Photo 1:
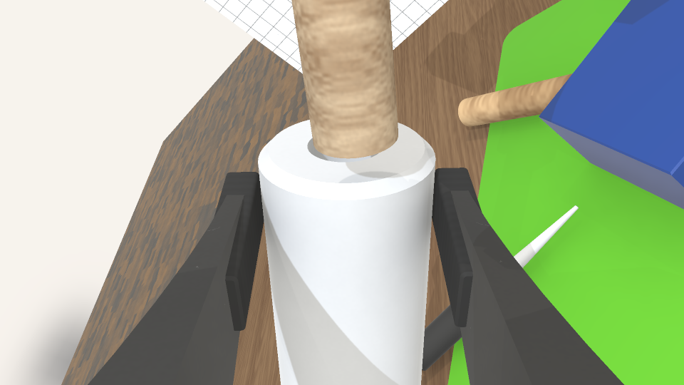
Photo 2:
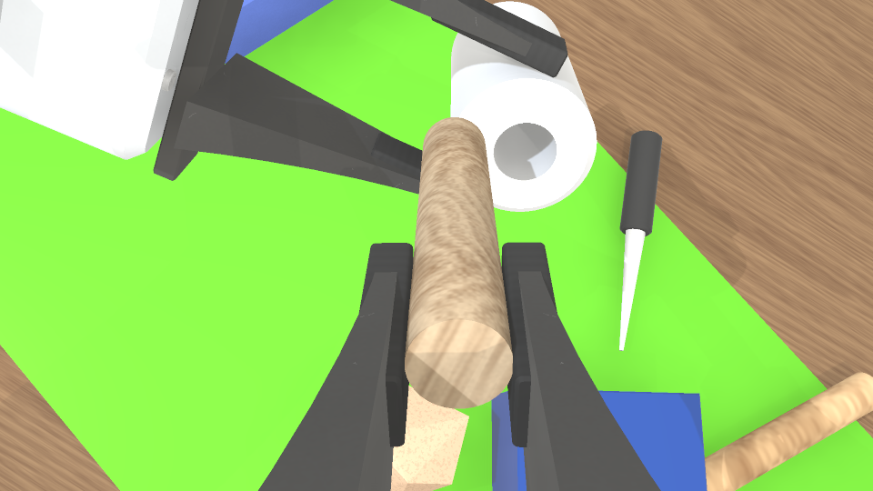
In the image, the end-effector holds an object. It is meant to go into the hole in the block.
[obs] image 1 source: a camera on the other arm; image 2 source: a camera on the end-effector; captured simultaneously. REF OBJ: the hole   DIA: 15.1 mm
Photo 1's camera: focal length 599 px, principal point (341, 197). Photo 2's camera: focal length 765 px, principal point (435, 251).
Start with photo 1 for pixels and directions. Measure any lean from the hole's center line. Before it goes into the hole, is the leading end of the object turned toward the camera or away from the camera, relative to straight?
away
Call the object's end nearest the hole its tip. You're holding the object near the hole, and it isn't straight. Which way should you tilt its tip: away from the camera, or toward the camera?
toward
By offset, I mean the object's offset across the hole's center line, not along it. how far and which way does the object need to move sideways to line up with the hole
1.8 mm left
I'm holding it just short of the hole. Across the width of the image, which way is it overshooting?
To the right.
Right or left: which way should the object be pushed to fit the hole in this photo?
It should be pushed to the left.
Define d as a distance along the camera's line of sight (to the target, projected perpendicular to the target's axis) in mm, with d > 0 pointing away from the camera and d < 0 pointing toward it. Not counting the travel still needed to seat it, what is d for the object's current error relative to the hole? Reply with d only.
-17.8
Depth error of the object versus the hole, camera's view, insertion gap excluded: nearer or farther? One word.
nearer
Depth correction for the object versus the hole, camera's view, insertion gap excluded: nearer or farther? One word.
farther
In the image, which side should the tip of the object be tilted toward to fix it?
Left
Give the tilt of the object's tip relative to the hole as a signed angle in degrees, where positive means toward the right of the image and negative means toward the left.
+5°
